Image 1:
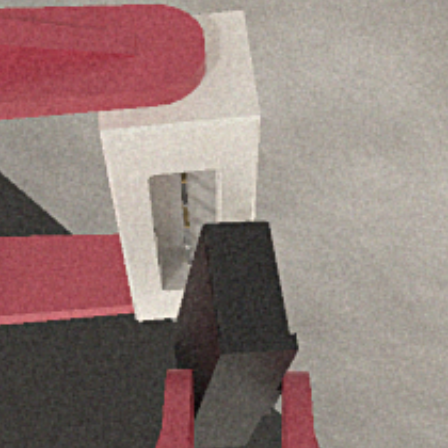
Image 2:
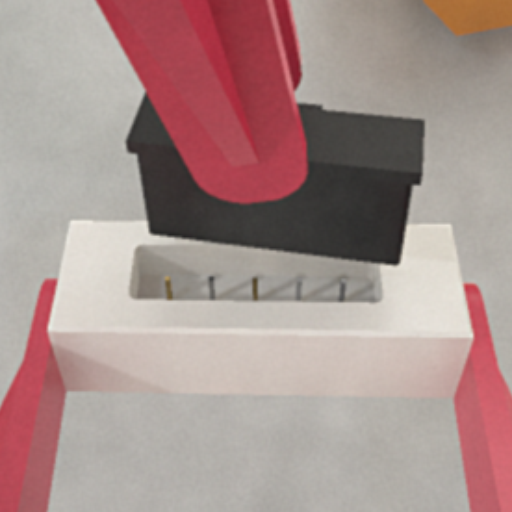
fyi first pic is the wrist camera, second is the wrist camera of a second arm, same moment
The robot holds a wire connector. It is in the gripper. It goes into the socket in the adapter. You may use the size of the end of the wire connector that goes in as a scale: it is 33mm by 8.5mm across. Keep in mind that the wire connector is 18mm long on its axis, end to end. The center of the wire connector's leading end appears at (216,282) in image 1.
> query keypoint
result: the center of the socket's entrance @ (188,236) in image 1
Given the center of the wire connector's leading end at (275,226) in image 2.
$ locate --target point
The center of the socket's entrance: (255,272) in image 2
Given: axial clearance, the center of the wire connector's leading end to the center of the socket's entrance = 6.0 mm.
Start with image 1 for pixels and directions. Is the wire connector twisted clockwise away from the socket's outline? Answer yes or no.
Yes
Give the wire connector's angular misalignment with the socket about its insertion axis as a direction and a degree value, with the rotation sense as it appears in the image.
clockwise 9.2 deg
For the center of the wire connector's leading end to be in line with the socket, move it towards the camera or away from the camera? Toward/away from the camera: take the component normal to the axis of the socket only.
Towards
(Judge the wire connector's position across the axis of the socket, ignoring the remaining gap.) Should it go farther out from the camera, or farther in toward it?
Farther in toward the camera, 3 mm.
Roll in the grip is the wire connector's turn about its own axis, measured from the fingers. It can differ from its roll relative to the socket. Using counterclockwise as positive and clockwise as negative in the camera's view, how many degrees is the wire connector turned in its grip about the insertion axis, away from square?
-9.8°
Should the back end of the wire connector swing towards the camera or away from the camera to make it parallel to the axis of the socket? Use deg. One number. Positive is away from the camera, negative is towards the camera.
0.9
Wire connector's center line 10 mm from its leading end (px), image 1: (226,350)
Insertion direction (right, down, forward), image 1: [-0.09, -0.86, 0.50]
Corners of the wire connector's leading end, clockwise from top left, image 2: (162,189), (403,217), (400,268), (147,235)
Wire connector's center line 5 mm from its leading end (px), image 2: (275,201)
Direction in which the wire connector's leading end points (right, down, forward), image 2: [0.04, 0.73, 0.68]
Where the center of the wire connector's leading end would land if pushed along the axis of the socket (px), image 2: (274,254)
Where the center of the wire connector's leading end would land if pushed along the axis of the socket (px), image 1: (211,243)
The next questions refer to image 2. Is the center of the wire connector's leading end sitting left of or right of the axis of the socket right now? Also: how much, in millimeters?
3 mm right
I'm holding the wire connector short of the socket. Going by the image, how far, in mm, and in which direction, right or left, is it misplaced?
3 mm, right
